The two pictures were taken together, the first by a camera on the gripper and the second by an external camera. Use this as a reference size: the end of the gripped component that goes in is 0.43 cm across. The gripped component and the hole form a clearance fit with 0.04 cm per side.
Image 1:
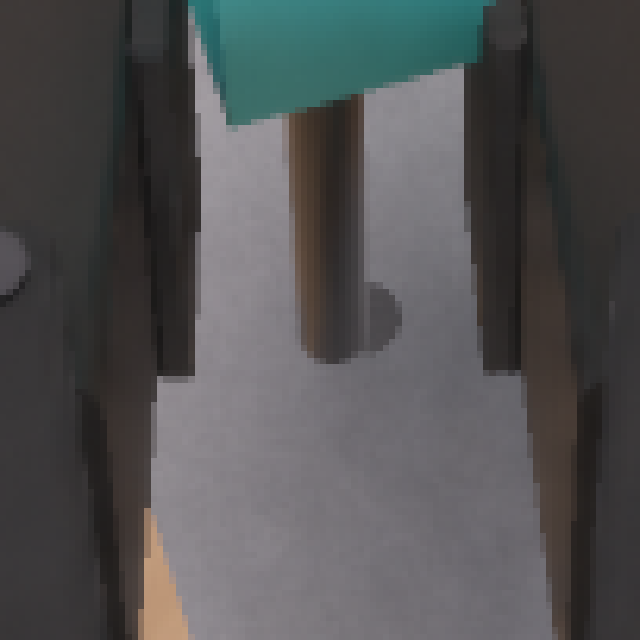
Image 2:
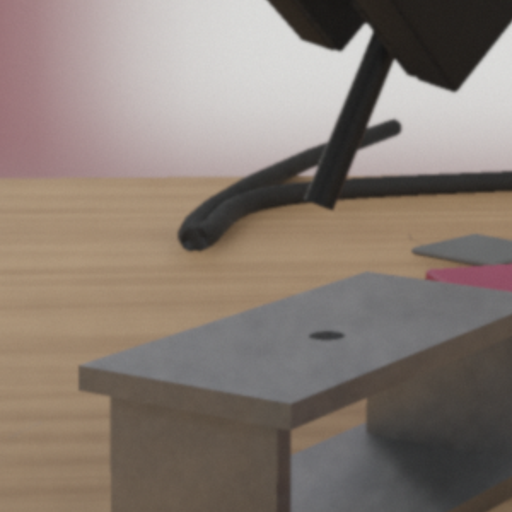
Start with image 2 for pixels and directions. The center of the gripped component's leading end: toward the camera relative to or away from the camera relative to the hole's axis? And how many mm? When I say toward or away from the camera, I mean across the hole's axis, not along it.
Toward, 1 mm

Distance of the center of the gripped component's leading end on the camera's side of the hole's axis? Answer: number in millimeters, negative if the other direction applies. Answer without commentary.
1

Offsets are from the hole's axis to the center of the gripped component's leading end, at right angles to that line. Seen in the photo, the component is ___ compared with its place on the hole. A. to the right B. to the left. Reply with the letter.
B

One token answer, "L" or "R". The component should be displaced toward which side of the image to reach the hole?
R

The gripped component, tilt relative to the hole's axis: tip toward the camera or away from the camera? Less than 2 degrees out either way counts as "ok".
Toward

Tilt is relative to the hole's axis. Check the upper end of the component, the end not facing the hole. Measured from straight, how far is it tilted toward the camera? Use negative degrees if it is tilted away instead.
-9°
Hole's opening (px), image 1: (364, 317)
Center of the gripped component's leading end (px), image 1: (332, 331)
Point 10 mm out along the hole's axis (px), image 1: (346, 310)
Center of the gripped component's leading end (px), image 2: (318, 205)
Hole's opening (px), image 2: (327, 335)
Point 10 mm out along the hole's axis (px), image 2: (327, 264)
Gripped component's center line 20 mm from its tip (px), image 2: (373, 70)
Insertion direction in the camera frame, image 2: [-0.02, 0.99, 0.12]
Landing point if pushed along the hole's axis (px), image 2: (318, 337)
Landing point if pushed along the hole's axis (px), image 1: (366, 341)

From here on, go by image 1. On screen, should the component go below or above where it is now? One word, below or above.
above

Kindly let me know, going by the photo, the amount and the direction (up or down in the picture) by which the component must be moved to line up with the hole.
Up, 2 mm
